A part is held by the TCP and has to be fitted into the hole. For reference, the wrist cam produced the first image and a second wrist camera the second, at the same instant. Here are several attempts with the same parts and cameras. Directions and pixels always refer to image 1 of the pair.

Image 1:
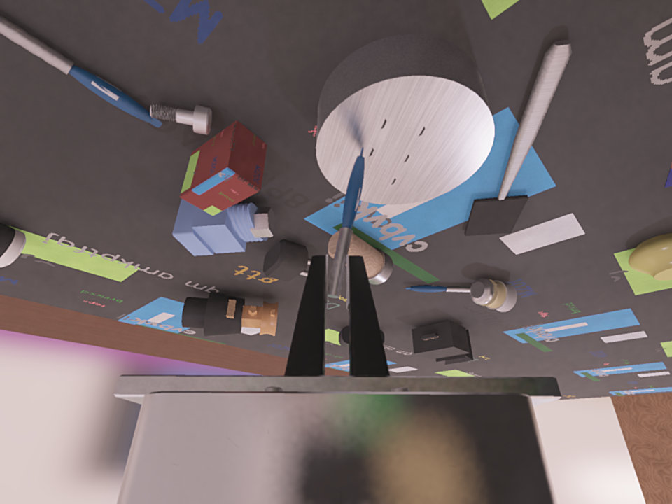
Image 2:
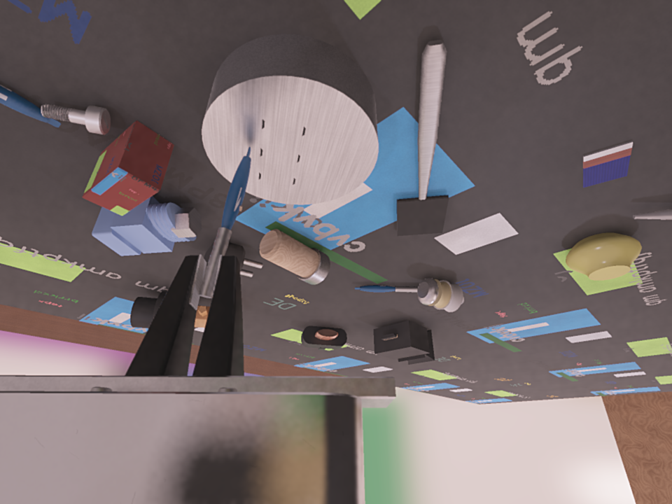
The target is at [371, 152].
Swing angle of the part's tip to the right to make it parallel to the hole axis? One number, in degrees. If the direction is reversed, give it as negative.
-11.6
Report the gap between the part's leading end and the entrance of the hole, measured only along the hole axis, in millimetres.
1 mm

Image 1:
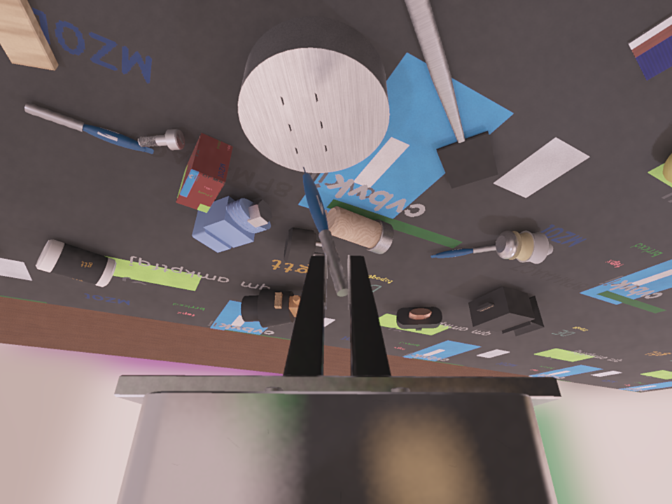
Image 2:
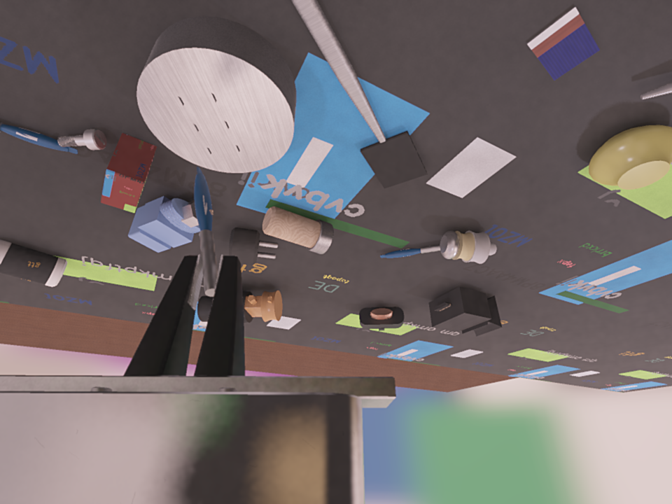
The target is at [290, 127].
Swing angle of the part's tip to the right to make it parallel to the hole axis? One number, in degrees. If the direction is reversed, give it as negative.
+15.2
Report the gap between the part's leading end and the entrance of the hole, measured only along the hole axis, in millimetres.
31 mm

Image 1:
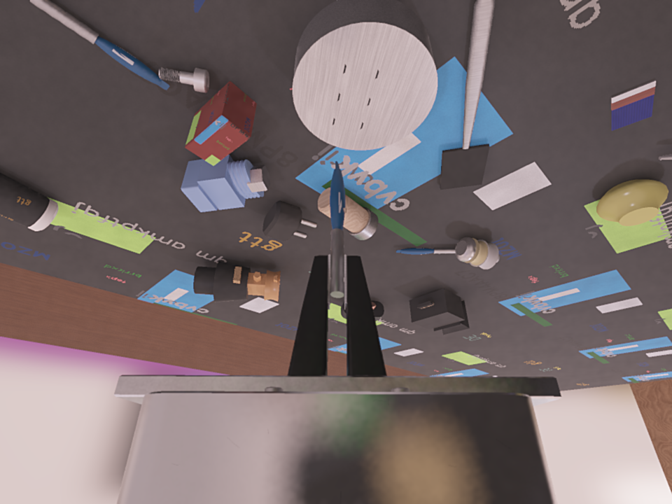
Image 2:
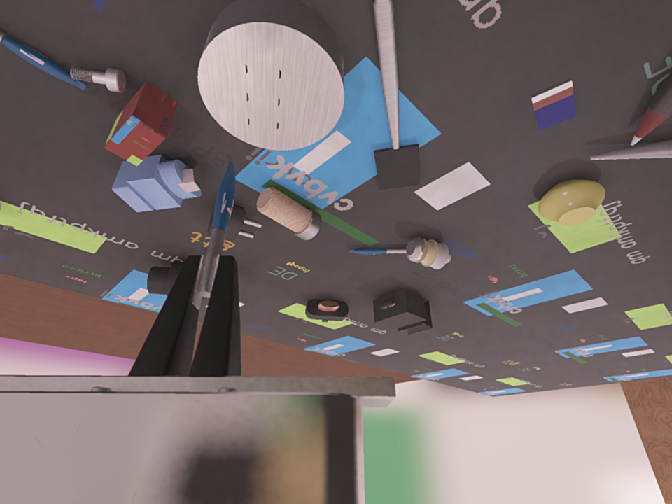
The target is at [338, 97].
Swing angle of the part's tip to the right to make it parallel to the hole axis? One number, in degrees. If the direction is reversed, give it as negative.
0.0
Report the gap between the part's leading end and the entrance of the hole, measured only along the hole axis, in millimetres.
46 mm

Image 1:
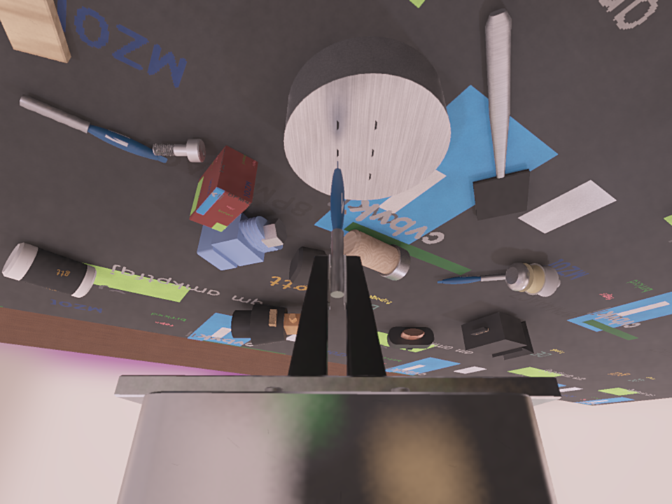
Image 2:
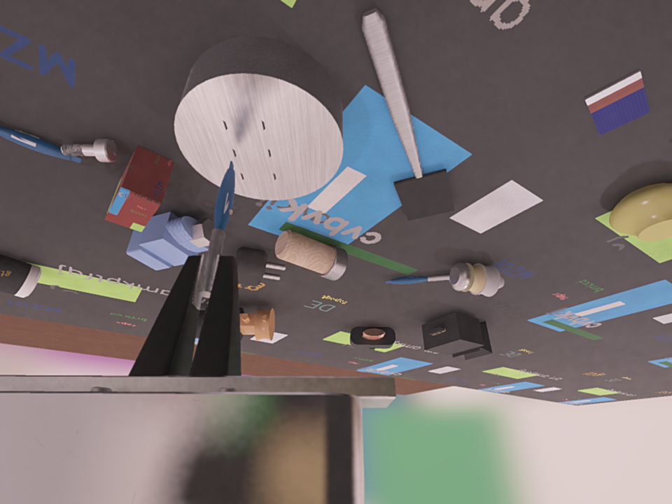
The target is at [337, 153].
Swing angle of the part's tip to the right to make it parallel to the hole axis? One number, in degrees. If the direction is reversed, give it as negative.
0.0
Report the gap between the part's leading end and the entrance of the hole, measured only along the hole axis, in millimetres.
6 mm
